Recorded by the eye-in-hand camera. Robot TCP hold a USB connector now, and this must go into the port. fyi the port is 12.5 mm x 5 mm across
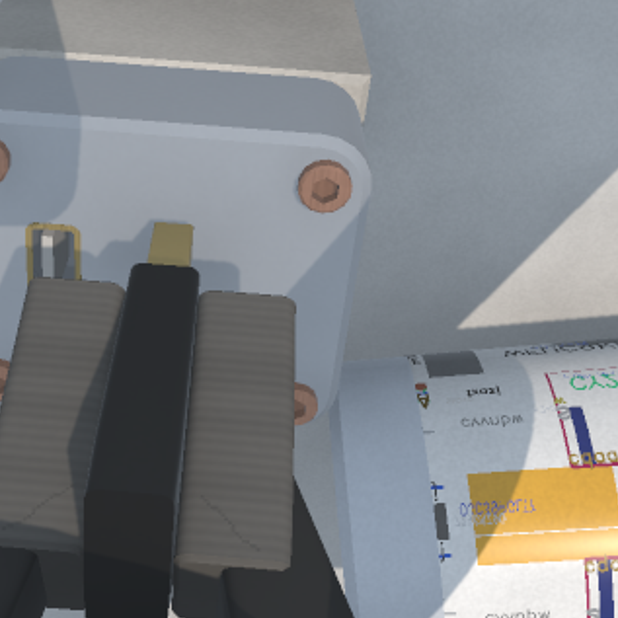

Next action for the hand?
Move the USB connector 1.34 cm left and 0.65 cm away from the camera. Then push it straight in.
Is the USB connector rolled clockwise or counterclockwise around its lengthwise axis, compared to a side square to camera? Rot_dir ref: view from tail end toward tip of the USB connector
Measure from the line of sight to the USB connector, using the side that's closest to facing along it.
Counterclockwise
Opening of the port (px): (54, 274)
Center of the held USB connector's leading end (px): (171, 266)
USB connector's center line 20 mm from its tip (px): (156, 372)
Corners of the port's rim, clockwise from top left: (31, 228), (74, 231), (75, 318), (35, 315)
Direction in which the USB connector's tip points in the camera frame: [0.06, -0.54, 0.84]
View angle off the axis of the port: 34°
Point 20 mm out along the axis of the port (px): (20, 376)
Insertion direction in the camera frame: [0.06, -0.54, 0.84]
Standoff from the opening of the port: 0.23 cm
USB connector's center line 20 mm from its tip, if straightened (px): (156, 372)
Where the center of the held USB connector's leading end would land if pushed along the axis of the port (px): (173, 256)
